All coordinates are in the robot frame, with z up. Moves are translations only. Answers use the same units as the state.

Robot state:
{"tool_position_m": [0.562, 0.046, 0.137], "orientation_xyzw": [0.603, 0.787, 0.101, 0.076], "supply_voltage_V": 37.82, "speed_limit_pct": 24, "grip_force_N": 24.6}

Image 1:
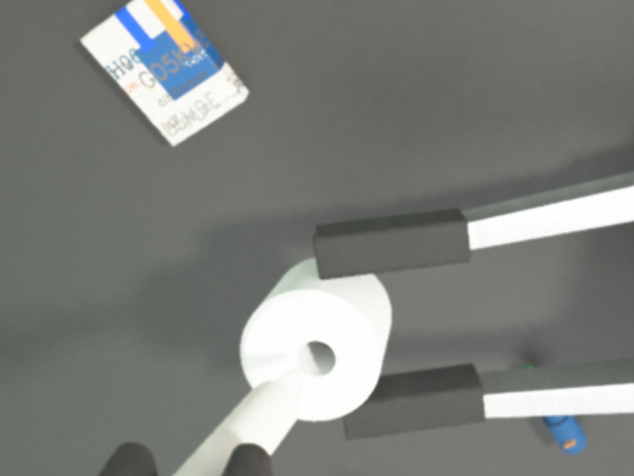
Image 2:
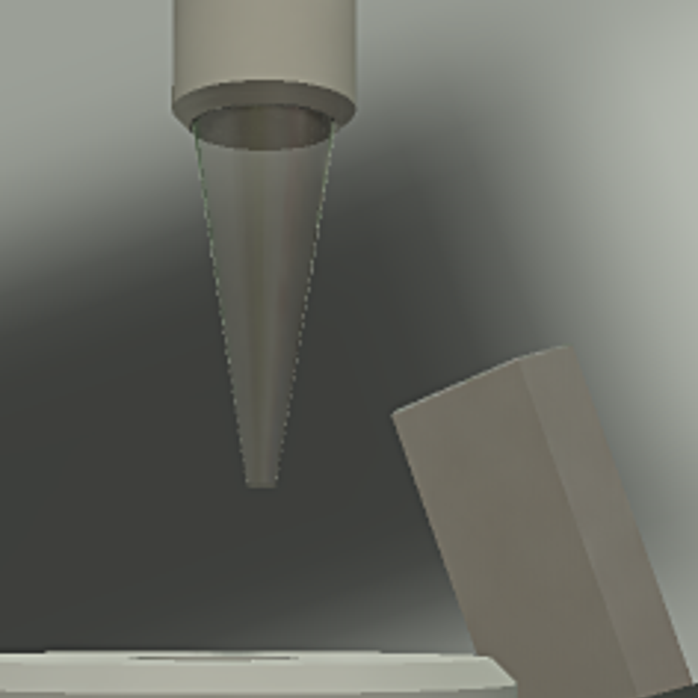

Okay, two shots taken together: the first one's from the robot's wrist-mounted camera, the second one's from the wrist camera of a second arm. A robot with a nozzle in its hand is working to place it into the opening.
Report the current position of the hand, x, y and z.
[0.562, 0.046, 0.137]
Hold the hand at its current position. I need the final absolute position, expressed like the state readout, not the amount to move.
[0.562, 0.046, 0.137]
